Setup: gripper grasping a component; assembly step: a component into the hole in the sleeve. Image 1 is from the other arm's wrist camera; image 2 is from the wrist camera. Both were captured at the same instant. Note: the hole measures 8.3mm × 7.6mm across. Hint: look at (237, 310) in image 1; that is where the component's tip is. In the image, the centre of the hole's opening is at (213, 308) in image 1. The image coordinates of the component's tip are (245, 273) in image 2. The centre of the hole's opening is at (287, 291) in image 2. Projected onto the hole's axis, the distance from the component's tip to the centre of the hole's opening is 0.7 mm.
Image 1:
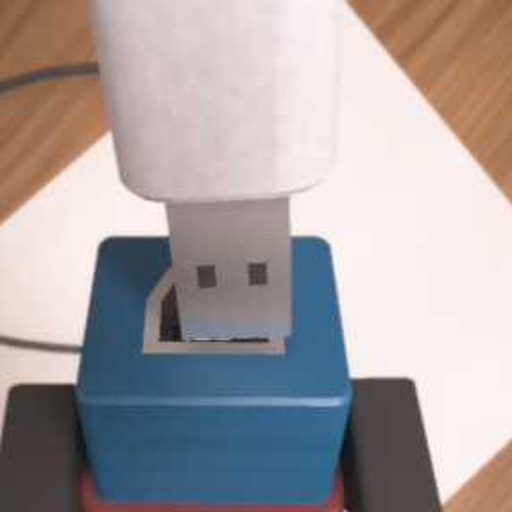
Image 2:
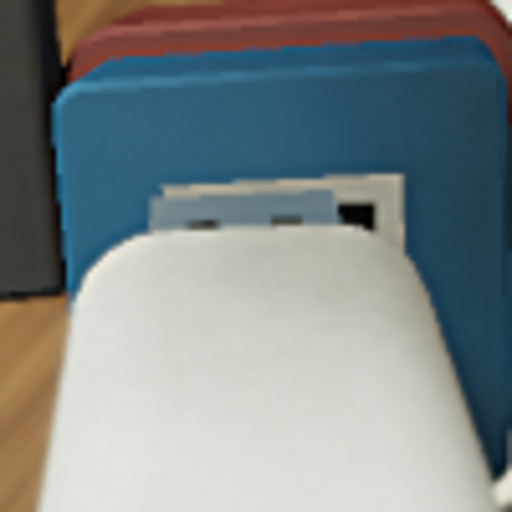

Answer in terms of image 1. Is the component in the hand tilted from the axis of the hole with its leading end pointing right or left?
right
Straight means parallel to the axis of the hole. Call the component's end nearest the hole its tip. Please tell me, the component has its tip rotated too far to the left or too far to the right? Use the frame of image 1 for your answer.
Too far to the right.
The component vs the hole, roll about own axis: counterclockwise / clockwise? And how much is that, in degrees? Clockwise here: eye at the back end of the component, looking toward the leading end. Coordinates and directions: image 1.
1° clockwise
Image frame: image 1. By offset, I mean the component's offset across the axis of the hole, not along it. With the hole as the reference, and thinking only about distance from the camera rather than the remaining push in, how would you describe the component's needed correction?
Further from the camera
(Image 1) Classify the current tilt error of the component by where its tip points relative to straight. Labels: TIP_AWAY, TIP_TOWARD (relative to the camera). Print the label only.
TIP_TOWARD
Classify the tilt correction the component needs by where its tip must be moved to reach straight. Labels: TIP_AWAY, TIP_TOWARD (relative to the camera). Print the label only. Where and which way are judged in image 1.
TIP_AWAY
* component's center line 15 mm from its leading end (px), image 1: (224, 118)
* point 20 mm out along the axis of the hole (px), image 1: (215, 52)
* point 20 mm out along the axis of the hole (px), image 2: (261, 391)
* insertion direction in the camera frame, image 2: [0.08, -0.34, 0.94]
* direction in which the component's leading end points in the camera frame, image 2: [-0.01, -0.44, 0.90]
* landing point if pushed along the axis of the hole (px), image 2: (246, 270)
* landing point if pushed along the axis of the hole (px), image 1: (236, 317)
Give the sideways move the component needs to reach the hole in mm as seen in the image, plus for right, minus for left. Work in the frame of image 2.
+2 mm
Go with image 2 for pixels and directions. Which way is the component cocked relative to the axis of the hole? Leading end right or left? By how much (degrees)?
5° left
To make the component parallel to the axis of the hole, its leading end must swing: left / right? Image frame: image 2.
right
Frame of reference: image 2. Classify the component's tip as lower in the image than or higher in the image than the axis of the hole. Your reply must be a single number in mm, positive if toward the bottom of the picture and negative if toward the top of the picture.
-1
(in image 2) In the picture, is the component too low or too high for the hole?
It's too high in the picture.
